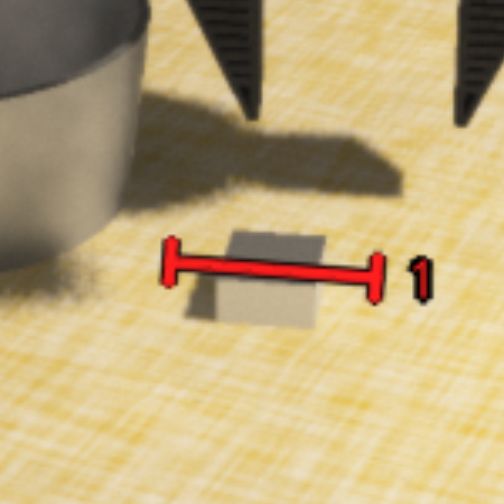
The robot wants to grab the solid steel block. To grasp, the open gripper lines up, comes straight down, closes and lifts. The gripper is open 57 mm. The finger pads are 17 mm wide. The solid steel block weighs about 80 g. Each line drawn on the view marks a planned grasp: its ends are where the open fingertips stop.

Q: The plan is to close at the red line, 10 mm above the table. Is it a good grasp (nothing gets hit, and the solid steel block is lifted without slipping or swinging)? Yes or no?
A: Yes
